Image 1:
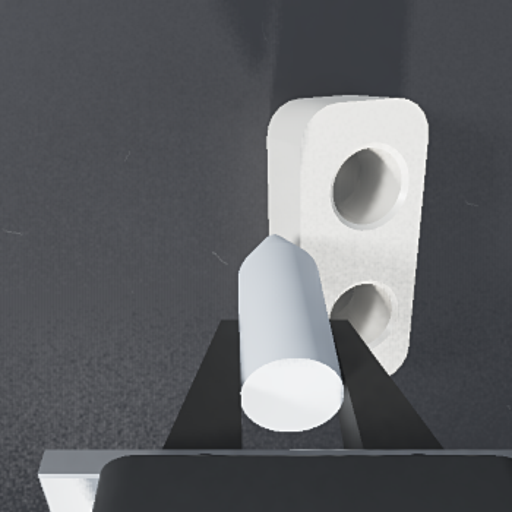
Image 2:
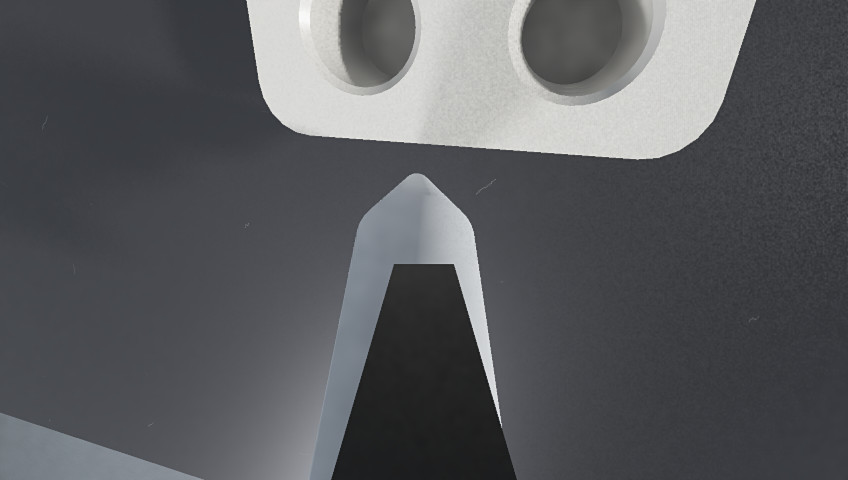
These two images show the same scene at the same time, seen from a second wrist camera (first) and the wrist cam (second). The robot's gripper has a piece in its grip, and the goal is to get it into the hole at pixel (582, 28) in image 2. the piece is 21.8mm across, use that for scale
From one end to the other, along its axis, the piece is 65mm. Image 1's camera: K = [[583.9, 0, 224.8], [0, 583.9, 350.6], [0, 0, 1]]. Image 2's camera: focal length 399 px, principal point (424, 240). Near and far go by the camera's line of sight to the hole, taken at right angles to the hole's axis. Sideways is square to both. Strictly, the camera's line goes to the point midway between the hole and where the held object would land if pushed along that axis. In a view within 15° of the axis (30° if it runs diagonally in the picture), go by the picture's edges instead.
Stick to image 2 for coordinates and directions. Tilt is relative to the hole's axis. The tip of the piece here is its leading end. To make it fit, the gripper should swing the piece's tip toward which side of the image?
Right
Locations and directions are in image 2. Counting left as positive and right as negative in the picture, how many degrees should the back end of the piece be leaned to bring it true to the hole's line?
13.7°
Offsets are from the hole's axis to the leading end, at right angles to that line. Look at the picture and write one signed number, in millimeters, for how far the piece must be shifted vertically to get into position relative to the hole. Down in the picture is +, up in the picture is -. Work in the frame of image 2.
-30 mm
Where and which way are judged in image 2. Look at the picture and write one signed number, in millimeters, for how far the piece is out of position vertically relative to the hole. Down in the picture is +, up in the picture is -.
+30 mm
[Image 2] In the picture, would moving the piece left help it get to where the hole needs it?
No
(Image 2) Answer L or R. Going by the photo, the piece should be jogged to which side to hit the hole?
R
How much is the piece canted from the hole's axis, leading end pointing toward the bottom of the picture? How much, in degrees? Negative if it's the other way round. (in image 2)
-15.5
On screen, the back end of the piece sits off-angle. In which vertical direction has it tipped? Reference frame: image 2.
Down
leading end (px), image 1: (274, 242)
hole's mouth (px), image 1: (362, 317)
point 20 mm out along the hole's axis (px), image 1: (393, 341)
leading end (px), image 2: (416, 183)
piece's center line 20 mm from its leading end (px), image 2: (415, 244)
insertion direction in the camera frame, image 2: [0.25, -0.42, 0.87]
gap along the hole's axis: 1 mm
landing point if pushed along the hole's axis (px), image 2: (418, 182)
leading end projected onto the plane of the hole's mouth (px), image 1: (273, 241)
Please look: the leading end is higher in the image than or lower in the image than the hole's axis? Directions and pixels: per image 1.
higher
